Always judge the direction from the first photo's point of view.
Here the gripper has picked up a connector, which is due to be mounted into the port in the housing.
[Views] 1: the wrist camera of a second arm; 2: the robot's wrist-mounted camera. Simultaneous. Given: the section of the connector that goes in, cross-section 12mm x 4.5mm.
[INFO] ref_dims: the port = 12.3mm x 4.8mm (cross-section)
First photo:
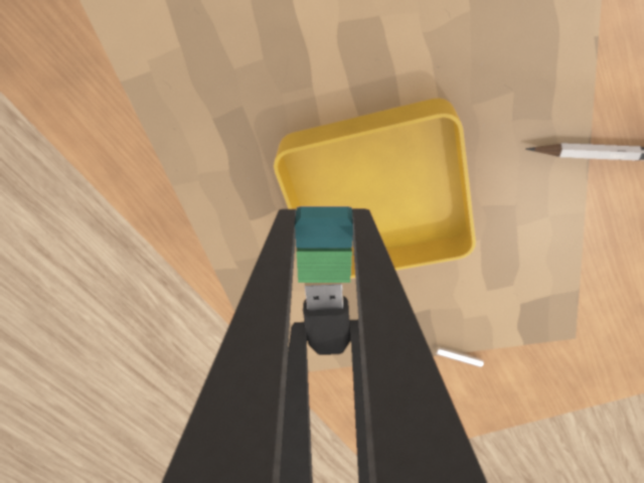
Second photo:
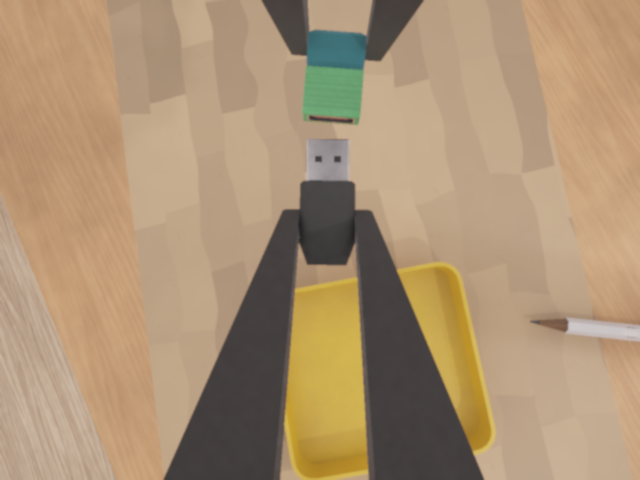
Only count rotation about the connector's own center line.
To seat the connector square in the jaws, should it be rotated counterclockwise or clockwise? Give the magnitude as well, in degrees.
0°
